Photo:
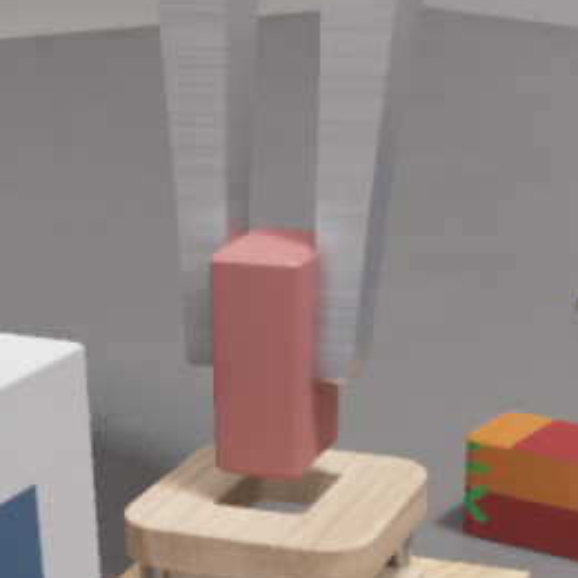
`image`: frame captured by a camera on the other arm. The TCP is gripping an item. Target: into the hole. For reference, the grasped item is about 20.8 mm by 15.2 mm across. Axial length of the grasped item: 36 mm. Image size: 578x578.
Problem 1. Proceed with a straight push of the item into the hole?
Yes. It's lined up and straight, so slide it straight in.
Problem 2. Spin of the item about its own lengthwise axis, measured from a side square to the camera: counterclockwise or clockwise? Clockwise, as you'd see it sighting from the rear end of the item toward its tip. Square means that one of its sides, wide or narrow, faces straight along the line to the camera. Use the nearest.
clockwise
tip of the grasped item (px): (278, 458)
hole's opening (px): (278, 486)
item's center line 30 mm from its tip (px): (276, 280)
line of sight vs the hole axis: 70 degrees
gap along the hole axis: 5.2 mm
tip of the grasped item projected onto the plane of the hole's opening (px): (278, 487)
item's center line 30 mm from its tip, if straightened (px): (276, 280)
